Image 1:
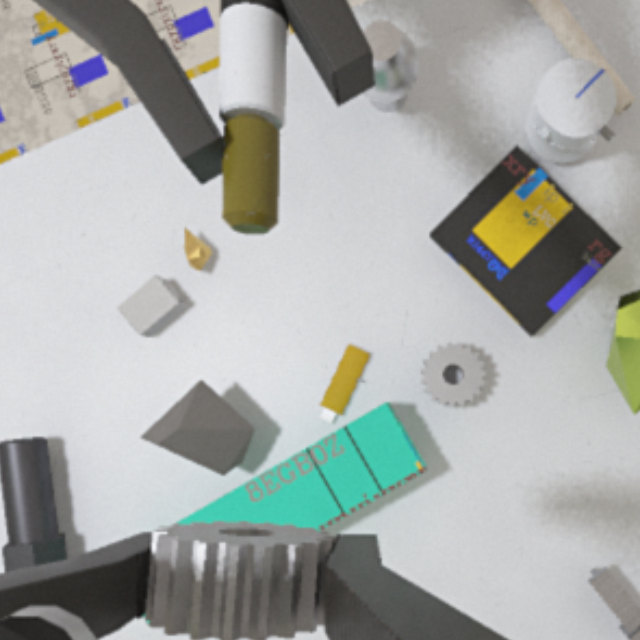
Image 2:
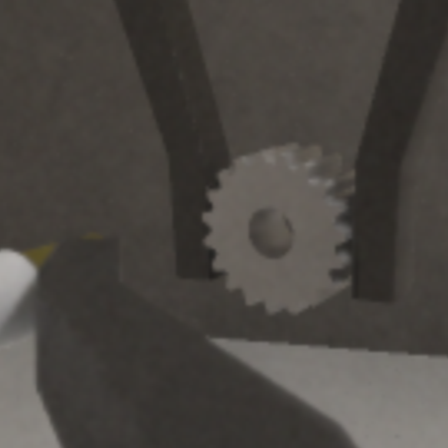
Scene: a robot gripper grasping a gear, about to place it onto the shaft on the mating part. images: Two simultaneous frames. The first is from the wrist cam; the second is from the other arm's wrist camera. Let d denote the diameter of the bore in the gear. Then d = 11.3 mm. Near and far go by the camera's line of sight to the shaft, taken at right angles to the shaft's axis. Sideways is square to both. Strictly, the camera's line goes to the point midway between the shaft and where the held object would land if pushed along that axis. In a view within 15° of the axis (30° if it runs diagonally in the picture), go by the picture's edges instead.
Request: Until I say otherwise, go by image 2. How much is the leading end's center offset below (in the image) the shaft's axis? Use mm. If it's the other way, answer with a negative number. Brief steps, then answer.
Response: Leading end at [270, 233], shaft at [102, 266]
Gap along the axis ≈ 60.9 mm
Pushed straight on, it lands at [105, 294]
Its miss has a component of 27.3 px down in the image
Scale that way ≈ 6.26 px/mm
Offset = 27.3 / 6.26 = 4.4 mm
Final answer: 4.4
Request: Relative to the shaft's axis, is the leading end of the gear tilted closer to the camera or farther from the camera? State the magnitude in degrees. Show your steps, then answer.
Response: Leading end at [270, 233]
10 mm back along its center line: [292, 224]
If it were straight, that would be at [290, 226]
The difference has a component of 2.6 px closer to the camera
At about 3.93 px/mm, that's 2.6 / 3.93 = 0.7 mm
Its tail end leans asin(0.7 / 10) = 4° that way, so its leading end points farther from the camera
Final answer: Farther, 4°
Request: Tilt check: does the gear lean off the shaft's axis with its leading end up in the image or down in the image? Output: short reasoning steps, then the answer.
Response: Leading end at [270, 233]
10 mm back along its center line: [292, 224]
If it were straight, that would be at [290, 226]
The difference has a component of 1.3 px up in the image
At about 4.49 px/mm, that's 1.3 / 4.49 = 0.3 mm
Its tail end leans asin(0.3 / 10) = 2° that way, so its leading end points down in the image
Final answer: Down
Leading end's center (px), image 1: [247, 532]
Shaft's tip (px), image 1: [250, 229]
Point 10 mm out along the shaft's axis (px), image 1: [249, 279]
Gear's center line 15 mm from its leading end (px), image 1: [241, 607]
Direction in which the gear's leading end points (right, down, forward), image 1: [0.07, -0.99, 0.08]
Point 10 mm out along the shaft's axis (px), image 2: [136, 255]
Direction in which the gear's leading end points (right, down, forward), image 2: [-0.55, 0.05, -0.83]
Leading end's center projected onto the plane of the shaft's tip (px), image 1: [253, 236]
